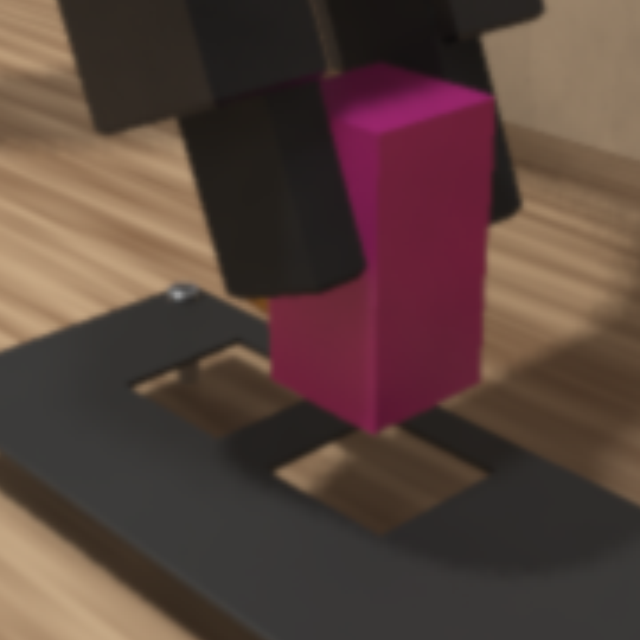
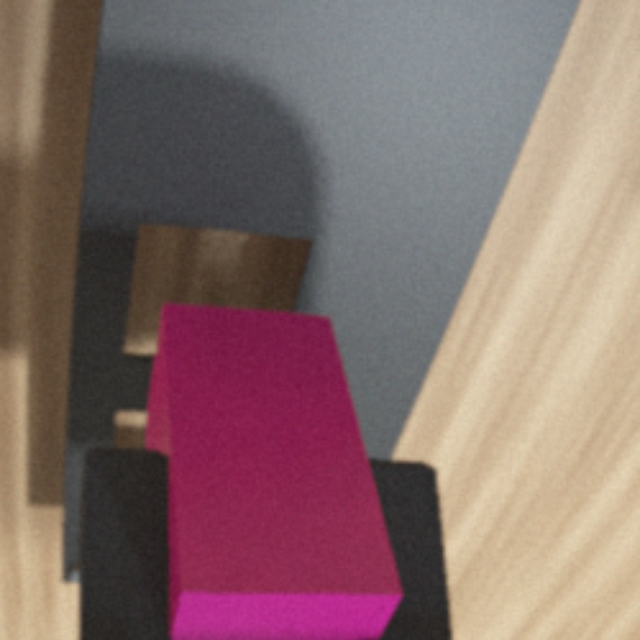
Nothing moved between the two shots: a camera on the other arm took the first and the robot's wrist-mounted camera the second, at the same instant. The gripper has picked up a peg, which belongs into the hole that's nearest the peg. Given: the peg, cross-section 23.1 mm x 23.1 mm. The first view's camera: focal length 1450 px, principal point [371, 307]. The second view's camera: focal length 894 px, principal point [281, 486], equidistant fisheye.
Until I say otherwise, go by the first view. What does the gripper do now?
It's lined up and straight, so guide it straight in.
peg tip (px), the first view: [375, 380]
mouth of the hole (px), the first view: [381, 469]
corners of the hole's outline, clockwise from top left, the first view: [265, 467], [382, 411], [497, 470], [380, 536]
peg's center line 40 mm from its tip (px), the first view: [379, 136]
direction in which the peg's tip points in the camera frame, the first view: [-0.01, 0.90, 0.44]
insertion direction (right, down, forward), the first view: [0.00, 0.90, 0.44]
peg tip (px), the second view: [233, 372]
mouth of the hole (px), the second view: [214, 300]
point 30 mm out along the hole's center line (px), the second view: [232, 438]
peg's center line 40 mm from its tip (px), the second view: [266, 607]
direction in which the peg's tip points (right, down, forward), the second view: [-0.13, -0.76, 0.64]
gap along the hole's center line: 16.8 mm
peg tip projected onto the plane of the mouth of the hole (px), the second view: [223, 301]
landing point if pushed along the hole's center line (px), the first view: [375, 472]
